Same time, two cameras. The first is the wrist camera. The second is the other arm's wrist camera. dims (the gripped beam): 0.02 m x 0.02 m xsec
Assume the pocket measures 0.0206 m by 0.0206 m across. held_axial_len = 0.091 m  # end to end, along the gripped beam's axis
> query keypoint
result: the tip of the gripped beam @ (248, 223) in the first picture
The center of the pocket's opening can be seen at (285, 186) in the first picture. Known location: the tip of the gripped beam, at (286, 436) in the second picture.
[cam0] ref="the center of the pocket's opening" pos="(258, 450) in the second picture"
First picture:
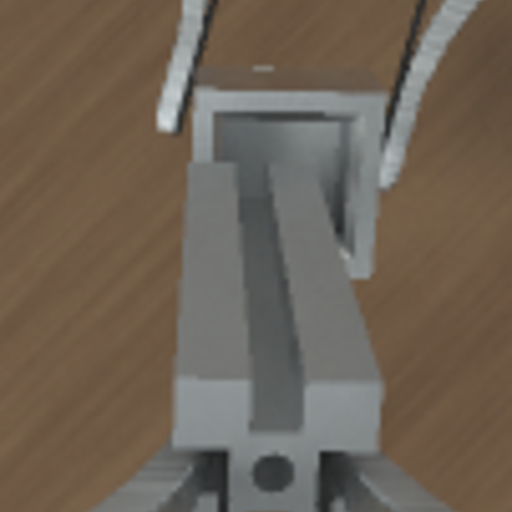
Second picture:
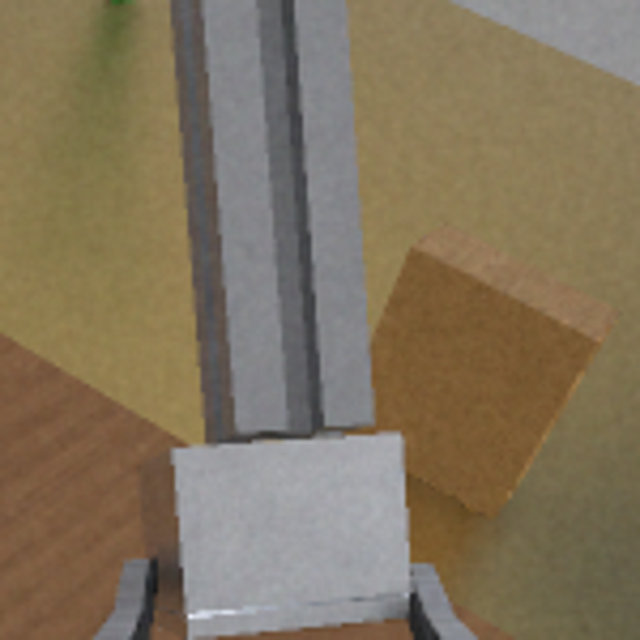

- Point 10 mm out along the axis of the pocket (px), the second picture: (253, 379)
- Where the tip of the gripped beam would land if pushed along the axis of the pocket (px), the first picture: (247, 219)
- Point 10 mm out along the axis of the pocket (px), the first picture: (288, 202)
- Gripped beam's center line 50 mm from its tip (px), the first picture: (258, 330)
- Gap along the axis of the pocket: 2.2 mm
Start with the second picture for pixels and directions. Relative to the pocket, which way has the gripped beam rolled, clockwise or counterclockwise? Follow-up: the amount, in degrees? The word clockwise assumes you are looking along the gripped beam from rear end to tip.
0°
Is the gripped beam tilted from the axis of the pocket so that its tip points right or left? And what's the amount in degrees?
0°
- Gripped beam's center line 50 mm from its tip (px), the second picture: (259, 84)
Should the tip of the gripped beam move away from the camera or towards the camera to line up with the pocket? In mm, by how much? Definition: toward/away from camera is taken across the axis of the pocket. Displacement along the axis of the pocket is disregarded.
Towards, 7.0 mm
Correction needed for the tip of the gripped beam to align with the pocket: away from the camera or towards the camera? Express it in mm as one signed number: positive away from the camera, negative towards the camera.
-7.0
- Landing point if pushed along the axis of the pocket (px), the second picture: (287, 451)
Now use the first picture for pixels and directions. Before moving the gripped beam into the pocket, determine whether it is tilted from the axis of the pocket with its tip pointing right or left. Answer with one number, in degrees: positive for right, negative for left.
0
